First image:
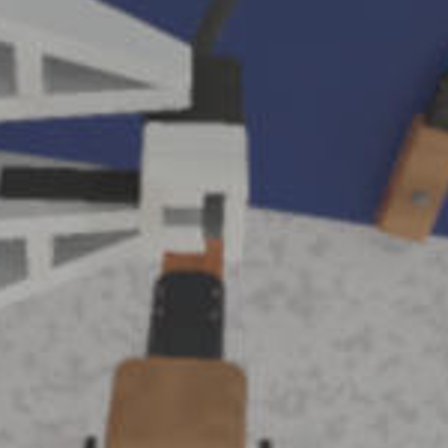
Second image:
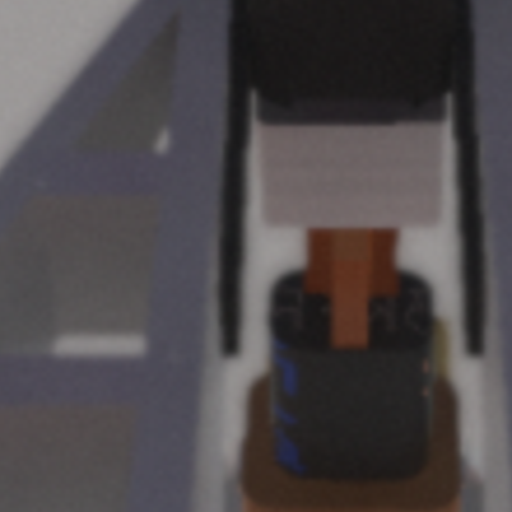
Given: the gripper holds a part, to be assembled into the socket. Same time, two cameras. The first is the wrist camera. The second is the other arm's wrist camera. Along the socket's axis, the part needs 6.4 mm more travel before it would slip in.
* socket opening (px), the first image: [193, 218]
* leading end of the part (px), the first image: [193, 260]
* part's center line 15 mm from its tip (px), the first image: [184, 370]
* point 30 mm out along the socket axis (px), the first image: [194, 442]
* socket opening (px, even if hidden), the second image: [351, 155]
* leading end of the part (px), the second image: [351, 224]
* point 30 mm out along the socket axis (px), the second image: [352, 441]
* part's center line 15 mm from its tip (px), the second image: [351, 379]
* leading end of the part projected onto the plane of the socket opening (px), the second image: [350, 155]
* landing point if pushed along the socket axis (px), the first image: [193, 219]

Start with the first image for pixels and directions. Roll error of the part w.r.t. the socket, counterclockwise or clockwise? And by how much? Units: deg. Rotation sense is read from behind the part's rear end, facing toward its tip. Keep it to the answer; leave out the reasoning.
1 deg counterclockwise

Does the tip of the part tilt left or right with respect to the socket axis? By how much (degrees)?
3 deg right

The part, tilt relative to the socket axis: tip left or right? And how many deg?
3 deg right

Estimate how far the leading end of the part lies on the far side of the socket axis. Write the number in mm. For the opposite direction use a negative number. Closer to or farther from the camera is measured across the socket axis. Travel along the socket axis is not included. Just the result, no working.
0.0

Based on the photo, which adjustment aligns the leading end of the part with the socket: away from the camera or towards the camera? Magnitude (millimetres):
0.0 mm

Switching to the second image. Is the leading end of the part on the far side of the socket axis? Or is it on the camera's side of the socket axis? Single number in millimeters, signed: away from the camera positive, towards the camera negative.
0.0

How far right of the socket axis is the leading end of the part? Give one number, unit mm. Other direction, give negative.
0.0

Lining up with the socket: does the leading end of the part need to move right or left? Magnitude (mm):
0.0 mm
